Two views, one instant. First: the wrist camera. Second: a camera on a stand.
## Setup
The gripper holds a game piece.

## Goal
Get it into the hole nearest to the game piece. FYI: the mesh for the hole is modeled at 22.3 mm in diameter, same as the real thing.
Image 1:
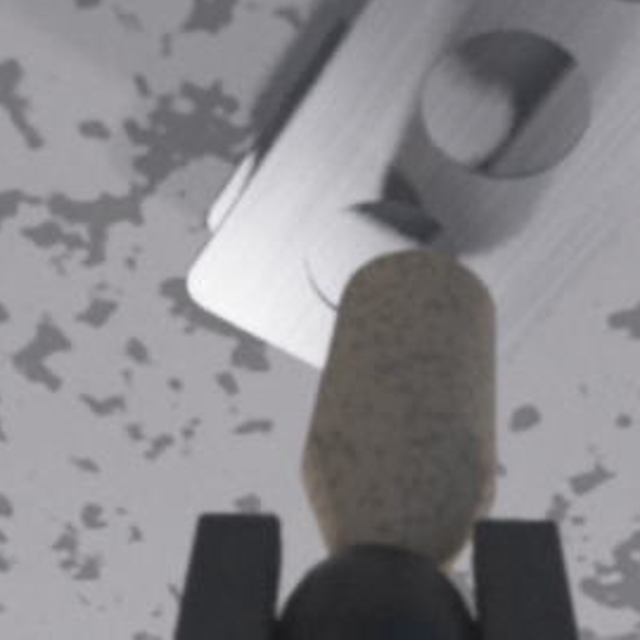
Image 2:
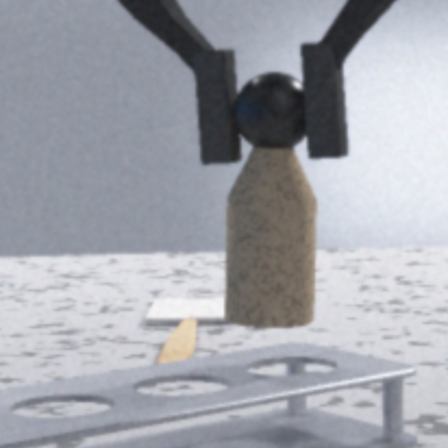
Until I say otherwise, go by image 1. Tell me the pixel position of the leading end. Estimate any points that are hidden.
(416, 313)
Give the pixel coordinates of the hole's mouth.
(382, 266)
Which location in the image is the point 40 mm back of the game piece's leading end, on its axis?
(386, 571)
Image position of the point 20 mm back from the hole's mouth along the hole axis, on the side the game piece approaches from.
(373, 360)
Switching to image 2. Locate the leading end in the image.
(269, 320)
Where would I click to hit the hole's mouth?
(290, 365)
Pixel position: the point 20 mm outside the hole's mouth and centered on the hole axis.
(289, 281)
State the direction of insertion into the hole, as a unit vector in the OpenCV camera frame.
[0.02, 1.00, 0.01]
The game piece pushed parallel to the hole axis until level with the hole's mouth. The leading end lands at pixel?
(270, 364)
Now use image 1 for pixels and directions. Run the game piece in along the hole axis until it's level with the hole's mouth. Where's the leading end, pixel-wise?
(418, 267)
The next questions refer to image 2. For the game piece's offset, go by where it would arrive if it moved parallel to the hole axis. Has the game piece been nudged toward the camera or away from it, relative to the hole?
Away from it
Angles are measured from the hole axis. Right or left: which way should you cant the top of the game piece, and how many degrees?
Left, 3 degrees
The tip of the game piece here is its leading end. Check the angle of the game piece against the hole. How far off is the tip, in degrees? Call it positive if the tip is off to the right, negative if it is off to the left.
-3°
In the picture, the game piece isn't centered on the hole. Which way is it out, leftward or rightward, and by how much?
Leftward, 4.9 mm
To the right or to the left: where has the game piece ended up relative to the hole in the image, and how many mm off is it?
To the left, 4.9 mm
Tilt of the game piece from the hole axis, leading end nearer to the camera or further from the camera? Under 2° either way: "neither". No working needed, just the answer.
neither
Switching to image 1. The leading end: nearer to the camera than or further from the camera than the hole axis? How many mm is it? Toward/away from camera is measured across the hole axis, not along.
Nearer, 0.3 mm
